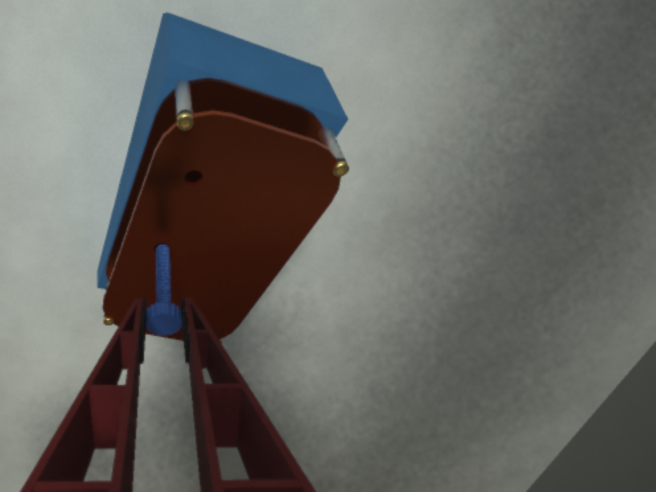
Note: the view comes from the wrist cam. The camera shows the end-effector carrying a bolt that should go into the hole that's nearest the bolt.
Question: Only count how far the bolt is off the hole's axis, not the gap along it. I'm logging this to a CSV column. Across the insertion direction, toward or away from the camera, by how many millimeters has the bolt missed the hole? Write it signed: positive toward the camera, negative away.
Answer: 5.9

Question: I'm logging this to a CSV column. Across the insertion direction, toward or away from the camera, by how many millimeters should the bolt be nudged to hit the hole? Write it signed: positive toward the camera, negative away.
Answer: -5.9
